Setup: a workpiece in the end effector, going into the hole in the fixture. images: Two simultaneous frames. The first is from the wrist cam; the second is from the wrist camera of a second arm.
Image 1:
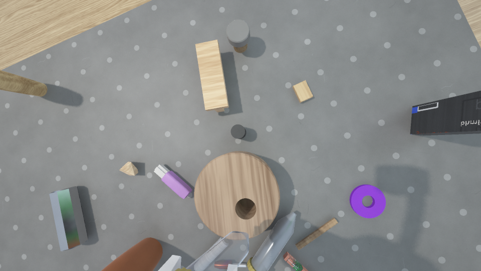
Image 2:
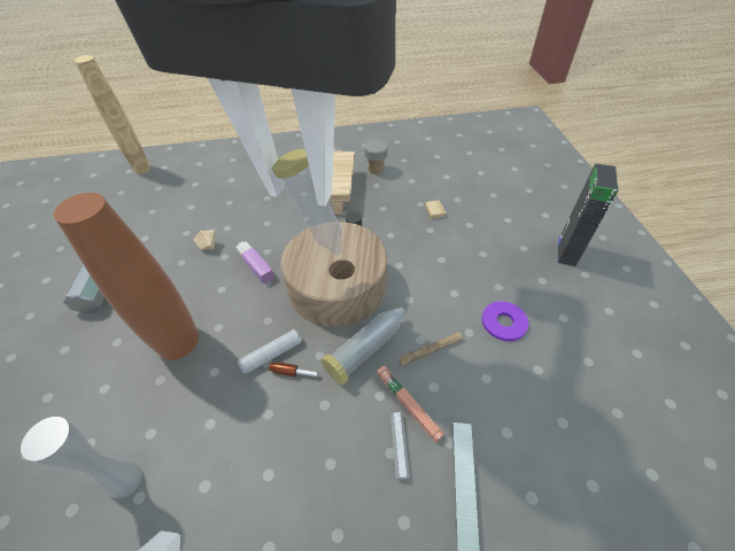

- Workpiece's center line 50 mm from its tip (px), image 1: (214, 267)
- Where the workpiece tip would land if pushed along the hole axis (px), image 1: (247, 219)
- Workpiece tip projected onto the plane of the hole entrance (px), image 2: (341, 279)
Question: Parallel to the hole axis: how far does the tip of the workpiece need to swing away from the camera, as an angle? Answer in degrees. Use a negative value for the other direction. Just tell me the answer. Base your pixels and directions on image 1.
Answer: -1
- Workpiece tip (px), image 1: (246, 235)
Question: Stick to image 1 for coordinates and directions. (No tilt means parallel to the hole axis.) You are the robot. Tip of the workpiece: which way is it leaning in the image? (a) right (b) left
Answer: a
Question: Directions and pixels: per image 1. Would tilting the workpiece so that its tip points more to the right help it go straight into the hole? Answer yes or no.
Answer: no
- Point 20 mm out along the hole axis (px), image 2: (340, 253)
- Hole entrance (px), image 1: (245, 208)
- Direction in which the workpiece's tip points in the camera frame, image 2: [0.34, 0.70, 0.63]
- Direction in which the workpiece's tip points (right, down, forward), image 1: [0.42, 0.09, 0.90]
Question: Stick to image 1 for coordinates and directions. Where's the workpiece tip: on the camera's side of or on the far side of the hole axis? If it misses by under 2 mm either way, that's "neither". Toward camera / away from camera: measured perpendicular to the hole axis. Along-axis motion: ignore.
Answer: Far side
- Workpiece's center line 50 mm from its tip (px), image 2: (310, 199)
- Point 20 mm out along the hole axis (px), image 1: (244, 216)
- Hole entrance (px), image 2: (341, 269)
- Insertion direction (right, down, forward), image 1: [0.09, 0.03, 1.00]
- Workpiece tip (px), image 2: (338, 252)
